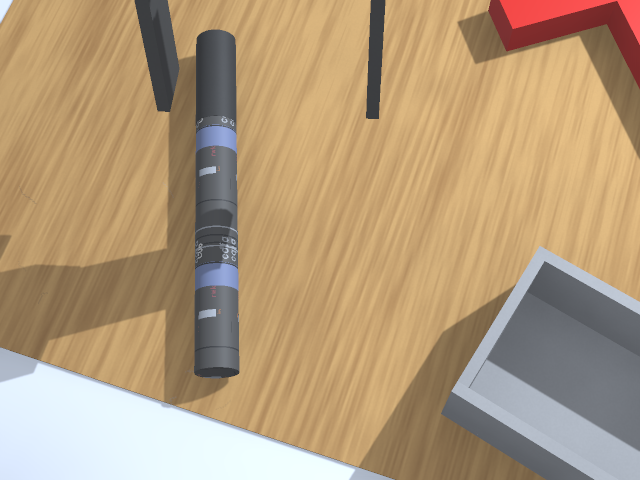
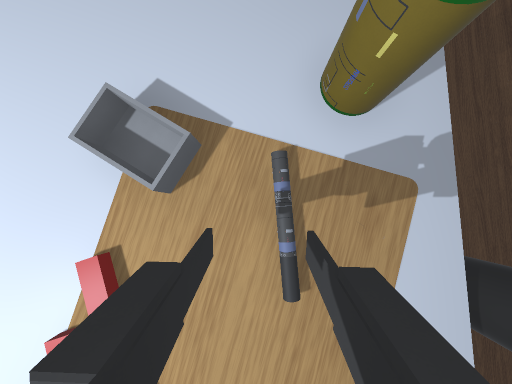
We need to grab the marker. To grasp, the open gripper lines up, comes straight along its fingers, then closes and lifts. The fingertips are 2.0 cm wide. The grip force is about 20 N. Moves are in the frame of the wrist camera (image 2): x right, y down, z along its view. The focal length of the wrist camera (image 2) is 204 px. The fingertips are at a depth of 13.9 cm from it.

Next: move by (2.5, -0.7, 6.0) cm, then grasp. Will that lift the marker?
Yes.

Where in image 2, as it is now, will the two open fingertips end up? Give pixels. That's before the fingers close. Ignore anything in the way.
(251, 219) and (316, 221)

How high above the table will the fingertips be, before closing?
0.7 cm

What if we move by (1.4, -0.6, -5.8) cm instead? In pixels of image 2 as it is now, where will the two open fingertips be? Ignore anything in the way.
(216, 261) and (377, 266)

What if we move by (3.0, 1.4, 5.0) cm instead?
(256, 243) and (325, 245)

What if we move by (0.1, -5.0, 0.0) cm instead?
(215, 168) and (307, 169)

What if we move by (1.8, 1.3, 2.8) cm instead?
(242, 249) and (319, 251)
